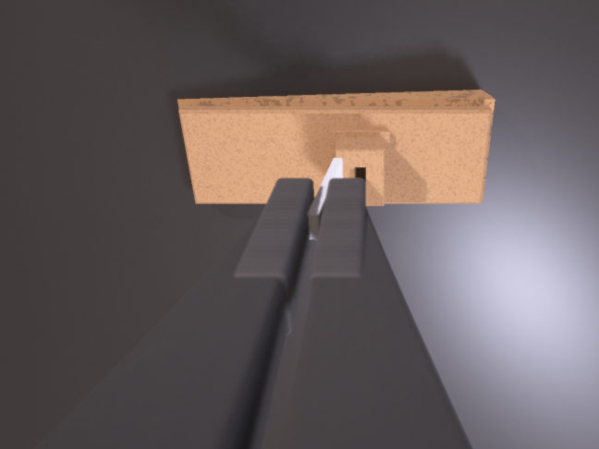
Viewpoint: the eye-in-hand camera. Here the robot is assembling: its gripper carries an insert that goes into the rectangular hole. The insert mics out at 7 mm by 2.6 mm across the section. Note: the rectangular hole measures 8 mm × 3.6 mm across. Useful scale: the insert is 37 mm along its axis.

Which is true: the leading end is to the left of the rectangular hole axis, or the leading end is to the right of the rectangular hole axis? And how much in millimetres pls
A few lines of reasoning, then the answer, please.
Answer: Leading end at [338, 168], rectangular hole at [360, 178]
Gap along the axis ≈ 3.8 mm
Pushed straight in, it lands at [339, 163]
Its miss has a component of 22.6 px left
Scale that way ≈ 3.11 px/mm
Offset = 22.6 / 3.11 = 7.3 mm
So: left, 7.3 mm
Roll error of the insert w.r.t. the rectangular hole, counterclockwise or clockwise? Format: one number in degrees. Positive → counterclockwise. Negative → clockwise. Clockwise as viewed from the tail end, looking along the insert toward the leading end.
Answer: 0
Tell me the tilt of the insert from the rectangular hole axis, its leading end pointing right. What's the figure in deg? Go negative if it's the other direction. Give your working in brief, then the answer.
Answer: Leading end at [338, 168]
30 mm back along its center line: [319, 213]
If it were straight, that would be at [330, 213]
The difference has a component of 11.6 px left
At about 3.99 px/mm, that's 11.6 / 3.99 = 2.9 mm
Its tail end leans asin(2.9 / 30) = 6° that way, so its leading end points right
So: +6
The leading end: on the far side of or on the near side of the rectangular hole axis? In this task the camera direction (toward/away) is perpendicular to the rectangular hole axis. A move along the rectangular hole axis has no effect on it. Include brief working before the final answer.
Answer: Leading end at [338, 168], rectangular hole at [360, 178]
Gap along the axis ≈ 3.8 mm
Pushed straight in, it lands at [339, 163]
Its miss has a component of 12.9 px to the near side
Scale that way ≈ 2.86 px/mm
Offset = 12.9 / 2.86 = 4.5 mm
So: near side
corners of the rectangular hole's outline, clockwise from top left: [354, 167], [365, 167], [365, 190], [354, 190]
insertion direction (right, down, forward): [0.00, -0.42, 0.91]
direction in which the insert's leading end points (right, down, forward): [0.10, -0.42, 0.90]
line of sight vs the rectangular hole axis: 24°
